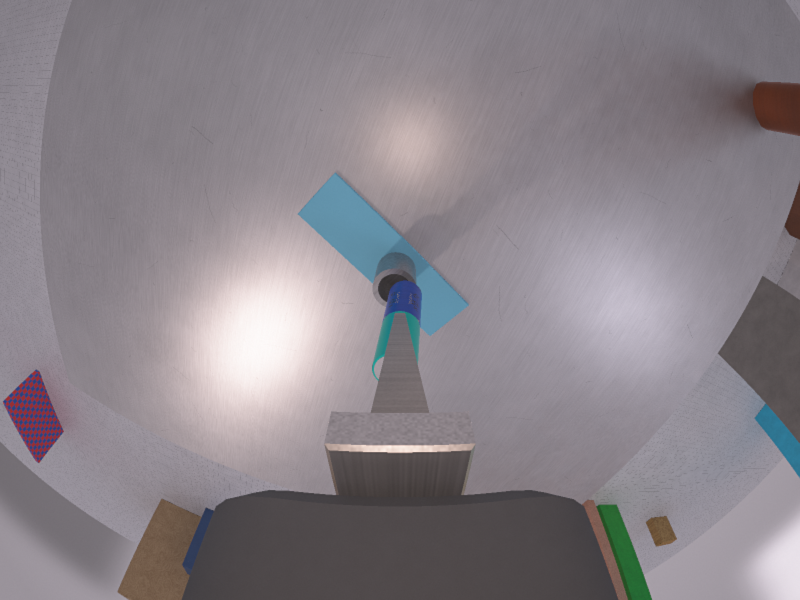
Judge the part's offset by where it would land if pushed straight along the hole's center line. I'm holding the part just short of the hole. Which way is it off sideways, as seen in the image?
Right.
